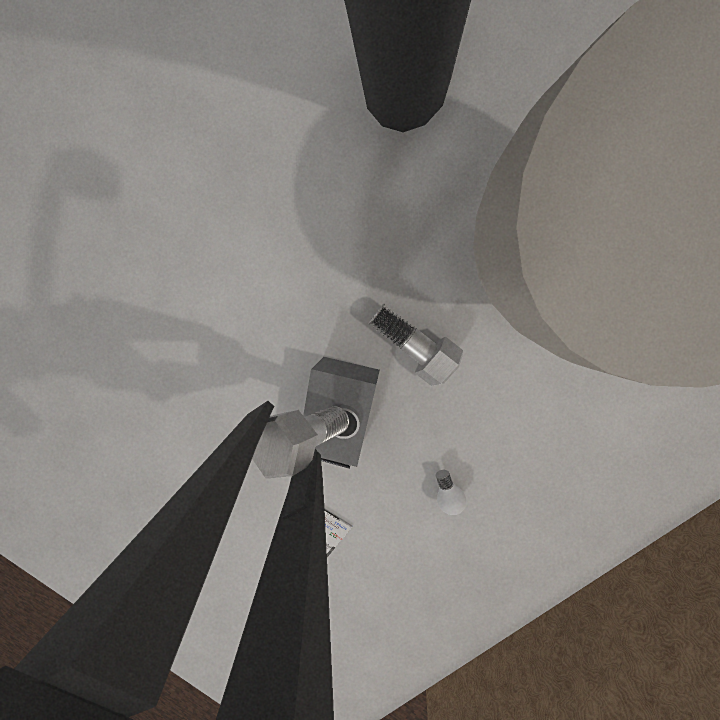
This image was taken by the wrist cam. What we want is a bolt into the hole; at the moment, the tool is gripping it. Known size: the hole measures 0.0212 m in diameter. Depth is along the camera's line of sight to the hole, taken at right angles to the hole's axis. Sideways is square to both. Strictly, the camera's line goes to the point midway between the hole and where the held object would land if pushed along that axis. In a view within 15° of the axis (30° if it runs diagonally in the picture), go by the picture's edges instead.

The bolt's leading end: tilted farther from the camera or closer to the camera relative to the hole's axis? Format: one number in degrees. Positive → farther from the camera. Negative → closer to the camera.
+2

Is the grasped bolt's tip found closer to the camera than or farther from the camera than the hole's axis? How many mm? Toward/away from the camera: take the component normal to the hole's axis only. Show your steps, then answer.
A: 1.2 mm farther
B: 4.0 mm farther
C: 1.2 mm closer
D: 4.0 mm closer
Leading end at x=337, y=419, hole at x=342, y=423
Gap along the axis ≈ 5.6 mm
Pushed straight in, it lands at x=338, y=416
Its miss has a component of 5.0 px closer to the camera
Scale that way ≈ 1.24 px/mm
Offset = 5.0 / 1.24 = 4.0 mm
Answer: D

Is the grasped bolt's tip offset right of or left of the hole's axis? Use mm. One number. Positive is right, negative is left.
-4.7

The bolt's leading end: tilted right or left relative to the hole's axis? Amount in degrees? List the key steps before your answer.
Leading end at x=337, y=419
50 mm back along its center line: x=293, y=438
If it were straight, that would be at x=320, y=457
The difference has a component of 32.3 px left
At about 1.77 px/mm, that's 32.3 / 1.77 = 18.2 mm
Its tail end leans asin(18.2 / 50) = 21° that way, so its leading end points right
Answer: right, 21 deg

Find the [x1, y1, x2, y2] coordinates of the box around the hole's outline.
[328, 410, 357, 436]

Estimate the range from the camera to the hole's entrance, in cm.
23.7 cm

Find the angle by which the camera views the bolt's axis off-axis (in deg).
33 deg

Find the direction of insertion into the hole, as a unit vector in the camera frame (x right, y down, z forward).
[0.13, -0.27, 0.96]

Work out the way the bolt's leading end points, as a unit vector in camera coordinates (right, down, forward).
[0.44, -0.07, 0.90]
